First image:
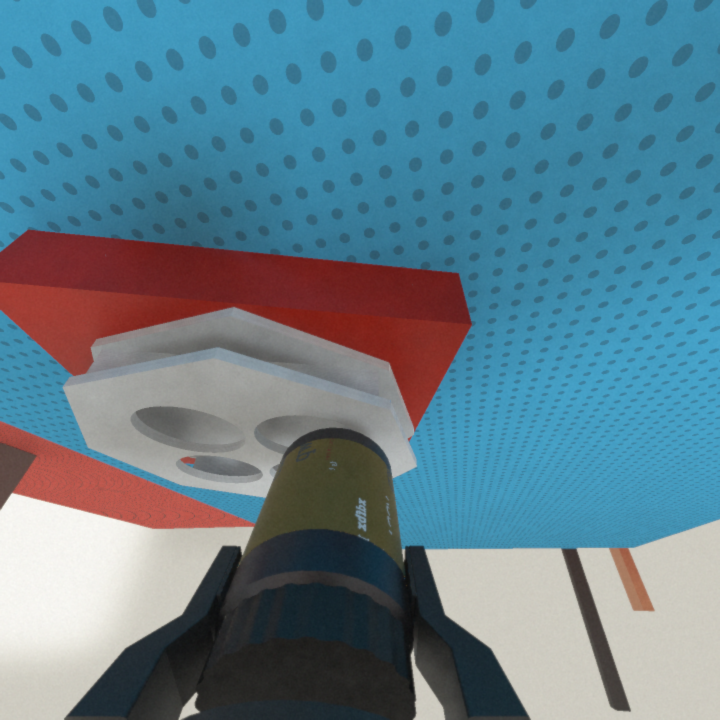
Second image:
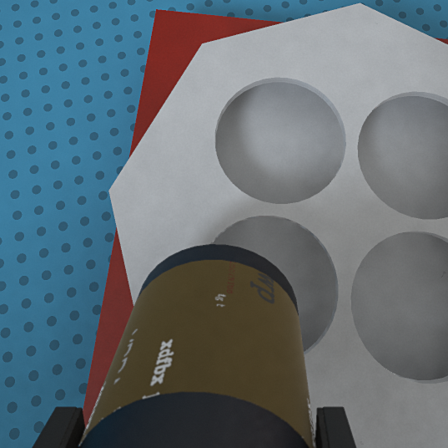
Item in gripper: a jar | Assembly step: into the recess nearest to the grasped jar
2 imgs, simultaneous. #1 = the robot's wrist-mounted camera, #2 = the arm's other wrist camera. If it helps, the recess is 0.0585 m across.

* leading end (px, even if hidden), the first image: [335, 474]
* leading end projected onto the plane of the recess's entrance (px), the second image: [221, 306]
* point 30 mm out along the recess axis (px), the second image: [270, 290]
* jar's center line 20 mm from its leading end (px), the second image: [212, 353]
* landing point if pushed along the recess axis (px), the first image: [338, 435]
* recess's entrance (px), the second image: [266, 287]
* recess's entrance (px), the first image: [307, 439]
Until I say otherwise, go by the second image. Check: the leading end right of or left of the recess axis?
left
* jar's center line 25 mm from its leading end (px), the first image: [331, 512]
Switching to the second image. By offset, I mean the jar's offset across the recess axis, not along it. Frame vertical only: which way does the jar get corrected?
Toward the top
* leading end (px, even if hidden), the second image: [218, 310]
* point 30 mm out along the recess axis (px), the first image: [299, 495]
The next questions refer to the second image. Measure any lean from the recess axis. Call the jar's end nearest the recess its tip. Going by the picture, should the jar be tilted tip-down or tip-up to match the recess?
tip-down
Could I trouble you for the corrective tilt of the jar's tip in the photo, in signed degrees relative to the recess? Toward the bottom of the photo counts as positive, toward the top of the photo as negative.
+34.1°
